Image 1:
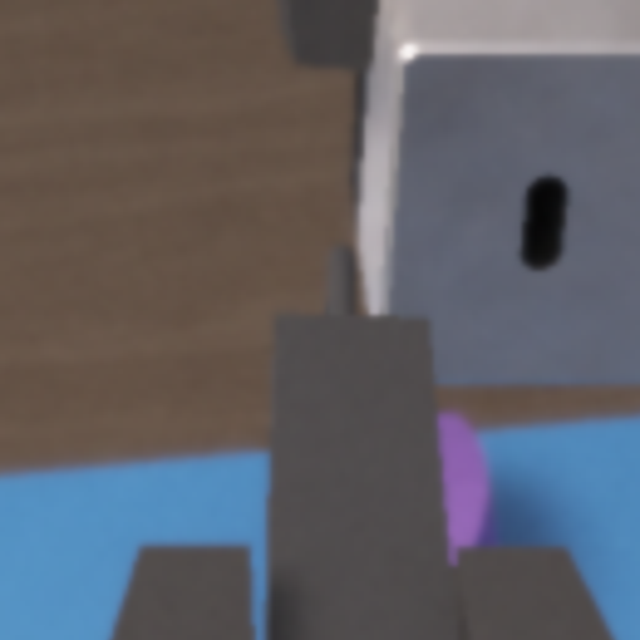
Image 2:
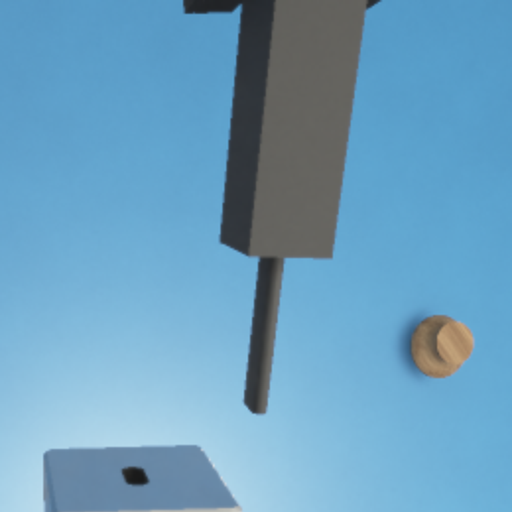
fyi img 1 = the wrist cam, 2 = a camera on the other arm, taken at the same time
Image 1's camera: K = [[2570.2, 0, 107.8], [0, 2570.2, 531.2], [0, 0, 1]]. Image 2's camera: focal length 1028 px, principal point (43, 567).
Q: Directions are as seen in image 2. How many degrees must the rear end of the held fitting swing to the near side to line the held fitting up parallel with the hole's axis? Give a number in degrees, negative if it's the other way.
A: 1
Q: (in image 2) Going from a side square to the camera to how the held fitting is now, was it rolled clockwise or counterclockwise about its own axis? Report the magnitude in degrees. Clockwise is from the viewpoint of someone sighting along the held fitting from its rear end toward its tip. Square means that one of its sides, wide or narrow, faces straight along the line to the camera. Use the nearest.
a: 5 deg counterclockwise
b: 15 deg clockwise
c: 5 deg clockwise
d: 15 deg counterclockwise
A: d
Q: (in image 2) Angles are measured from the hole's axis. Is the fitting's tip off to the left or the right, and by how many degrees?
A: The left, 3°
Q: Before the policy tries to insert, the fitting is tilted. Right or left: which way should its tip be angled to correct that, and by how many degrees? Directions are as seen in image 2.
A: Right, 3 degrees
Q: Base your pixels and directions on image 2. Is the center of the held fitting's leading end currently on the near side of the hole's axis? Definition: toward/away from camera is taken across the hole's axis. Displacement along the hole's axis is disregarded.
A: no
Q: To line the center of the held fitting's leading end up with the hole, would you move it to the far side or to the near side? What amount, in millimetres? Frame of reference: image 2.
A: near side, 2.3 mm
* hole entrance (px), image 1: (544, 223)
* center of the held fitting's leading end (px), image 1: (340, 283)
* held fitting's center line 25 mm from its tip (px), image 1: (349, 574)
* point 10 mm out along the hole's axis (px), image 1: (571, 318)
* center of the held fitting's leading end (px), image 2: (254, 408)
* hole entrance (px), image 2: (134, 475)
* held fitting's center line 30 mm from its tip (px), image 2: (297, 29)
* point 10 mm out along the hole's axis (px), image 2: (137, 365)
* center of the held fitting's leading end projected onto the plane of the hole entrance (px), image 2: (250, 471)
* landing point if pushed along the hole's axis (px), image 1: (333, 228)
